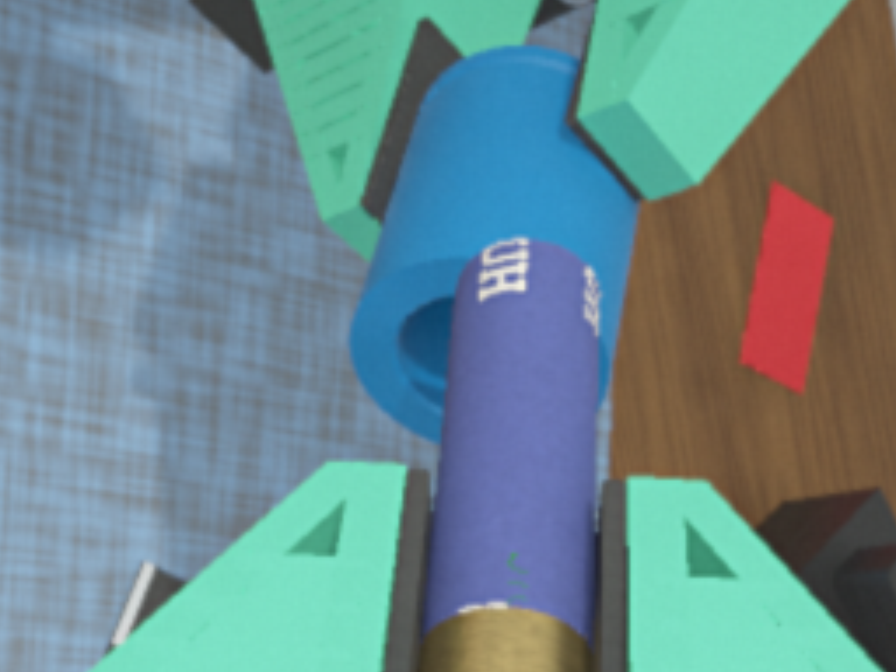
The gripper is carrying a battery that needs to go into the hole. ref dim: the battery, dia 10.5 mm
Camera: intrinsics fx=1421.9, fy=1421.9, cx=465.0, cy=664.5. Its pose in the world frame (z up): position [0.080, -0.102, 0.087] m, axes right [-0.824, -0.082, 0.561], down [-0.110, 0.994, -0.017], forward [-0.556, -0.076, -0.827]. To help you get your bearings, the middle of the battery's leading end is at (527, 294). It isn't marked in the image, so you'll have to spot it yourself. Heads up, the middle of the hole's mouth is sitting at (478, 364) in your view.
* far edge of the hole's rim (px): (465, 420)
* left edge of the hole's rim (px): (396, 344)
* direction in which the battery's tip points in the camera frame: [0.06, -0.82, 0.56]
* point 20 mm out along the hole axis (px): (431, 556)
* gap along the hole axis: 2.9 mm
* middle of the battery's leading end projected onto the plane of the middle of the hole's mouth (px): (533, 268)
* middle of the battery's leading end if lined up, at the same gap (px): (471, 389)
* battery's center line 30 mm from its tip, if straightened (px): (453, 623)
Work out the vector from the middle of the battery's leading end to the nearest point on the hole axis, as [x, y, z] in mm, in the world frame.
[-2.2, 4.8, -9.7]
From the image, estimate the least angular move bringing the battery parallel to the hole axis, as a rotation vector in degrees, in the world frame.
[-4, 3, -4]
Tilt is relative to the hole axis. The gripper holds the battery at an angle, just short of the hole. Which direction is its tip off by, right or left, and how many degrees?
Left, 6.2 degrees
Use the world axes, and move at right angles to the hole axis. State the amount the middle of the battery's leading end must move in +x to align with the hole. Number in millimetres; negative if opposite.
-2.2
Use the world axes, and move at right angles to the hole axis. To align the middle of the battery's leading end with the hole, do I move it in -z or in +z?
-z
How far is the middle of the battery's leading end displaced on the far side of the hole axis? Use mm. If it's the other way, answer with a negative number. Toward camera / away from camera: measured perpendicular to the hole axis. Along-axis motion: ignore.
-10.8
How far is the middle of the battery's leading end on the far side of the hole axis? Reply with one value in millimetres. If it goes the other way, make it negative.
-10.8
